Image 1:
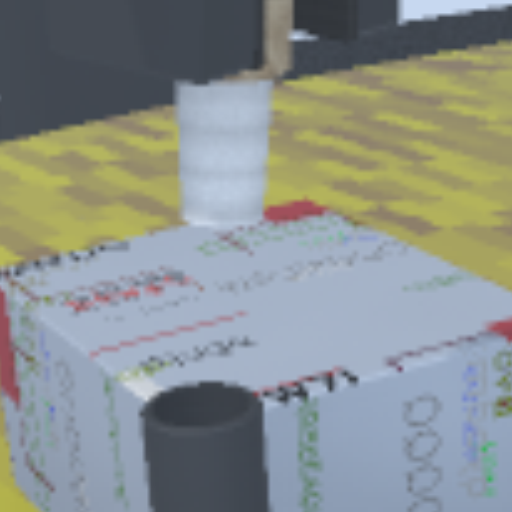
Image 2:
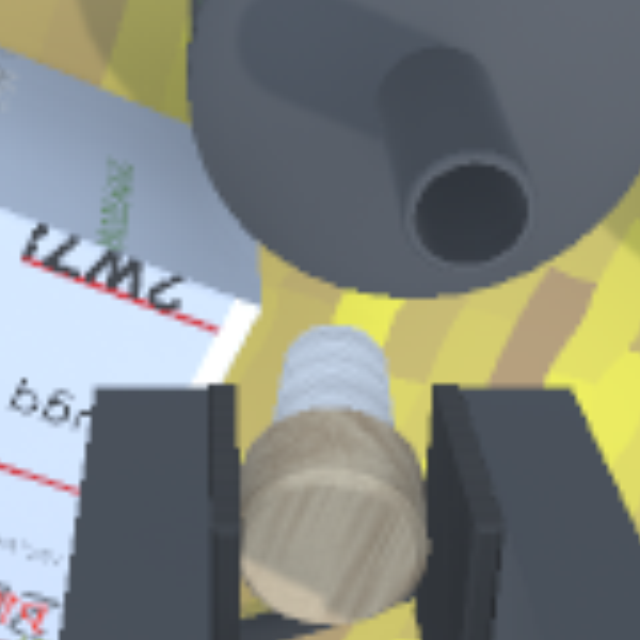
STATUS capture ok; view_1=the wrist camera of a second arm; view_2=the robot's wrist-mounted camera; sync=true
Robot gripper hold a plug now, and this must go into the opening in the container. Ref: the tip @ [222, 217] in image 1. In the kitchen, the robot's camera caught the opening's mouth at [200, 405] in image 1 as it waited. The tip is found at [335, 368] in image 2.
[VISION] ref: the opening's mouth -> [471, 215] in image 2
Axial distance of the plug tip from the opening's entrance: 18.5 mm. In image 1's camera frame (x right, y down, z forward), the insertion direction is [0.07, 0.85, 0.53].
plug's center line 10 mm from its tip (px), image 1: [223, 141]
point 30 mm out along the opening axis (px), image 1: [180, 169]
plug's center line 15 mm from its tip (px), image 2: [332, 454]
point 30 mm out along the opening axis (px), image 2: [519, 369]
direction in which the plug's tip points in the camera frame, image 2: [0.03, -0.50, 0.86]
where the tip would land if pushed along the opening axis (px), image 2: [323, 275]
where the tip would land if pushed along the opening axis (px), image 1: [232, 350]

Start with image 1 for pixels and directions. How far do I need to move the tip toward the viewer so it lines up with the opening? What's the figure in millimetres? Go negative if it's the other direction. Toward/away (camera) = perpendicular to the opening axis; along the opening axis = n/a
+17.1

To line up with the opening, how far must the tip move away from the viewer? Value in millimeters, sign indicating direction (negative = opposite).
-17.1

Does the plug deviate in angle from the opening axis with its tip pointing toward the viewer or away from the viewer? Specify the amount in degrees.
toward, 2.3°

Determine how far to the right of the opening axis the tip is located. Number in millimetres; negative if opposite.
+4.6

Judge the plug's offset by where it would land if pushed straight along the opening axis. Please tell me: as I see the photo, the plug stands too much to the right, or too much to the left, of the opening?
Too much to the right

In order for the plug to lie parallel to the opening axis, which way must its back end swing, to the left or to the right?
left

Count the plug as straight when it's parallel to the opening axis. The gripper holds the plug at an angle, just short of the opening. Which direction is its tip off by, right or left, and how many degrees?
Left, 5.2 degrees

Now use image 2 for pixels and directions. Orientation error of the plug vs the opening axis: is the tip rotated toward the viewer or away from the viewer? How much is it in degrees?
away, 3.6°

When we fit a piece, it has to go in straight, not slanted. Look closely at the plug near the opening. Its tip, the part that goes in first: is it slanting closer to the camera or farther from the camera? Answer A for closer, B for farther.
B

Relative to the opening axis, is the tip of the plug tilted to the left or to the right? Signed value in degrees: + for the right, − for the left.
+4.4

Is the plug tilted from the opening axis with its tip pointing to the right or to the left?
right
